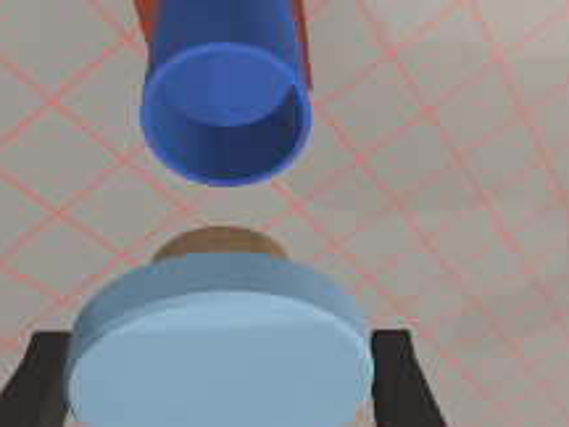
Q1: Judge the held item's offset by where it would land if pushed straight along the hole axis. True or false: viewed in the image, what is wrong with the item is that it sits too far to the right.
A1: False
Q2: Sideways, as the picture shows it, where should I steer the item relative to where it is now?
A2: Further right
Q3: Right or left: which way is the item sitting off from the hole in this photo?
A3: left
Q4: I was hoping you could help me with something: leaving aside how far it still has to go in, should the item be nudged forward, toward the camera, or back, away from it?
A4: forward
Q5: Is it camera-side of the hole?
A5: No.
